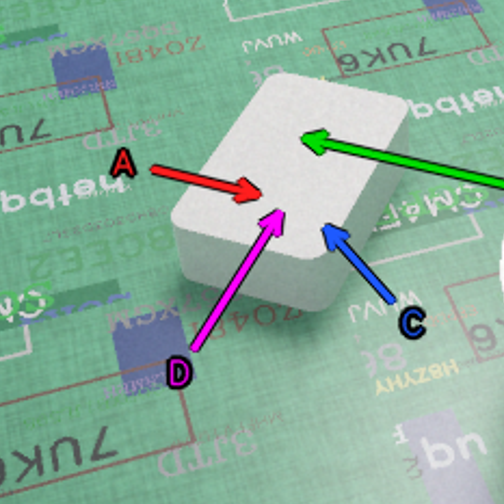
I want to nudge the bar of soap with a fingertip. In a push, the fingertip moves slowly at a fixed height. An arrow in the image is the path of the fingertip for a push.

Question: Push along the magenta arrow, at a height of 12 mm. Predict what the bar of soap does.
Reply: It slides along with almost no turn.
